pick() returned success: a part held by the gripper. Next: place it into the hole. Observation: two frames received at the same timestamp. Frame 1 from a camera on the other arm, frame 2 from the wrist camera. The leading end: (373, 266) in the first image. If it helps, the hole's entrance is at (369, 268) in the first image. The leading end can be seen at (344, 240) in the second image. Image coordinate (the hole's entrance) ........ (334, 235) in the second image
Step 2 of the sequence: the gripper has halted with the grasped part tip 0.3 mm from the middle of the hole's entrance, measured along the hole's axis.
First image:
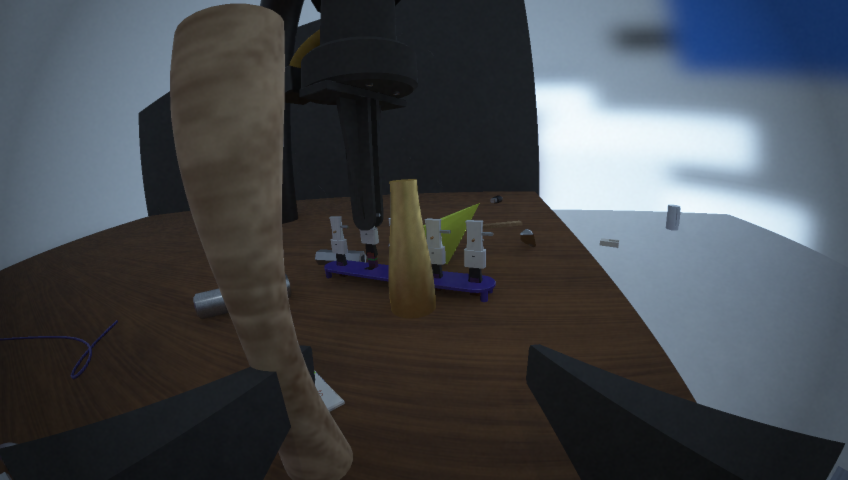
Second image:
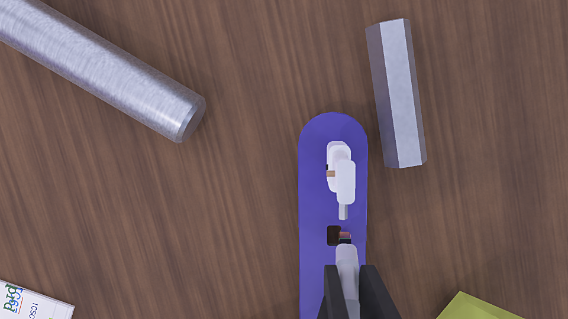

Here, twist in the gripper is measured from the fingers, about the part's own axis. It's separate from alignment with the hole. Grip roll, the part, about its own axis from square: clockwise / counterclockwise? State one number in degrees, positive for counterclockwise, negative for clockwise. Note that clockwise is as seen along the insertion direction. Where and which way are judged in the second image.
0

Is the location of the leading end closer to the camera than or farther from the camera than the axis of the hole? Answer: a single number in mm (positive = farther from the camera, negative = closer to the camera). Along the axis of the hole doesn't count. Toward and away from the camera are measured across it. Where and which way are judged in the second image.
2

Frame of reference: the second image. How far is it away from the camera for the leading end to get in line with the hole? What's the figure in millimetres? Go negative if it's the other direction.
-2

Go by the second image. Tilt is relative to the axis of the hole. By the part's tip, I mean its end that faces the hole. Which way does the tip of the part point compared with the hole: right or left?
Right

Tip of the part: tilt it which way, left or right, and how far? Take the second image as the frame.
4° to the left

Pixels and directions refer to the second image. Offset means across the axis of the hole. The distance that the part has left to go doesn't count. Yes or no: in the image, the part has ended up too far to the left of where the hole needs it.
No

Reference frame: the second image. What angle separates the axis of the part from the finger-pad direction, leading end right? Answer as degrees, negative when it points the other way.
5
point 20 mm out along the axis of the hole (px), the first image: (366, 243)
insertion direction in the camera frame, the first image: [0.06, 0.96, 0.26]
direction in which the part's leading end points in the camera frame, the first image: [0.07, 0.94, 0.33]
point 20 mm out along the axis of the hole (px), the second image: (338, 258)
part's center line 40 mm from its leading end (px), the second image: (348, 299)
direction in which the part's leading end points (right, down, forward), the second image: [0.11, -0.18, 0.98]
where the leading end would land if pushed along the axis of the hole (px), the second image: (344, 240)
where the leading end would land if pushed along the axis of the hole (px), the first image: (373, 267)

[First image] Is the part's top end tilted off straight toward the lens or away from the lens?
Toward the lens, 4 degrees.

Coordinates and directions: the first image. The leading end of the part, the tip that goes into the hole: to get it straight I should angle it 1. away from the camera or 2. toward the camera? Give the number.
2
